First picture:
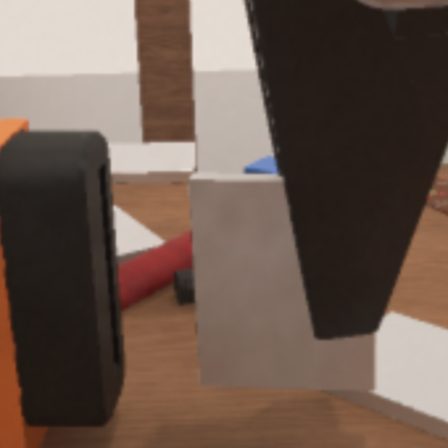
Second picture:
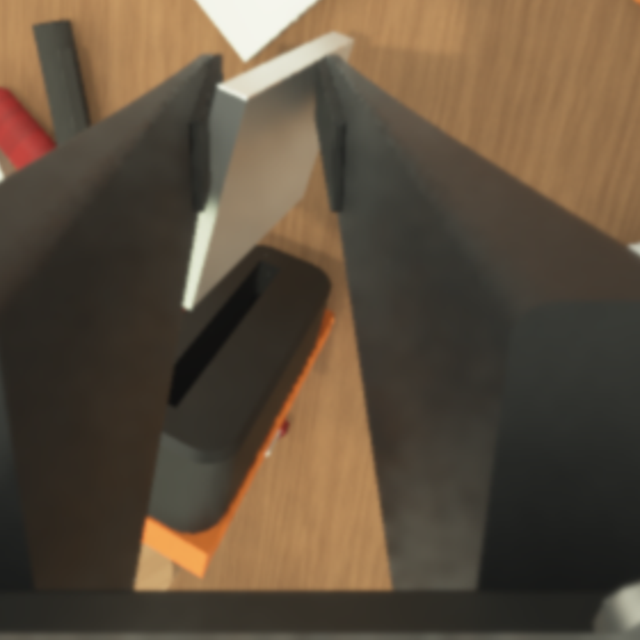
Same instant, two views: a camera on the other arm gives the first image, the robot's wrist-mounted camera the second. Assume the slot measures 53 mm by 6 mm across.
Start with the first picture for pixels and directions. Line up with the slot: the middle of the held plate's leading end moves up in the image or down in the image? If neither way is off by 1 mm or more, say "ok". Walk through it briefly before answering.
Leading end at (196, 282), slot at (110, 272)
Gap along the axis ≈ 20.2 mm
Pushed straight in, it lands at (111, 281)
Its miss has a component of 9.0 px down in the image
Scale that way ≈ 4.22 px/mm
Offset = 9.0 / 4.22 = 2.1 mm
=> up
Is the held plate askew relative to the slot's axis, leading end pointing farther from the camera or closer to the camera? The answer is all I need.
farther
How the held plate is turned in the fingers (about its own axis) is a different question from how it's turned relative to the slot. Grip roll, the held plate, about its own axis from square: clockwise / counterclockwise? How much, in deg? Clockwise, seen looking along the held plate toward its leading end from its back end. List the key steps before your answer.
Across its leading end, its midline runs from (190, 176) to (201, 380)
Square in the fingers, that would run from (180, 202) to (210, 350)
So it's rolled about 26° clockwise
=> 26° clockwise
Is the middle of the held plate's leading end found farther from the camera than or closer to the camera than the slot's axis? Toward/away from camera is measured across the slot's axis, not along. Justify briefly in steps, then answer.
The first picture: leading end at (196, 282), slot at (110, 272)
The second picture: leading end at (245, 238), slot at (225, 321)
Let g be the gap along the axis, d the offset away from the first picture's camera, and s the offset downward in the first picture
s ≈ 2.1 mm
In the first picture it looks 20.1 mm out along the axis: 0.98 g + 0.21 d = 20.1
In the second picture it looks 0.4 mm across the axis (right is positive): -0.73 d + 0.69 s = 0.4
Solving: g = 20.2 mm, d = 1.4 mm
=> farther
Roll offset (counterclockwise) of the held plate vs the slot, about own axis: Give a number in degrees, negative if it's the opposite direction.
-3
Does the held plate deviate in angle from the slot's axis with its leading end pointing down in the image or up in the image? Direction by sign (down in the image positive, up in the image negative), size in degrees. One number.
-1
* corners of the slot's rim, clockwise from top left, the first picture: (104, 161), (120, 364), (115, 376), (98, 169)
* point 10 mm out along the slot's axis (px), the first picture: (152, 272)
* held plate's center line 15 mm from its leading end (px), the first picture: (258, 283)
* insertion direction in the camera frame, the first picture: [-1.00, -0.01, -0.01]
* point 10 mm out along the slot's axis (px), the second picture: (233, 284)
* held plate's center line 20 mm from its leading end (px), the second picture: (268, 159)
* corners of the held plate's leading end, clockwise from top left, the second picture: (165, 295), (284, 187), (303, 197), (190, 310)
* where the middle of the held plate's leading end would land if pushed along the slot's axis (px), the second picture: (228, 314)
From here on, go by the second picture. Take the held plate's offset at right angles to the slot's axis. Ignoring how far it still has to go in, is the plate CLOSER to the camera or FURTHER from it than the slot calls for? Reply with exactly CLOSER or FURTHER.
FURTHER
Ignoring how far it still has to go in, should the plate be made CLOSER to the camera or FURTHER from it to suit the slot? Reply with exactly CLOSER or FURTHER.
CLOSER
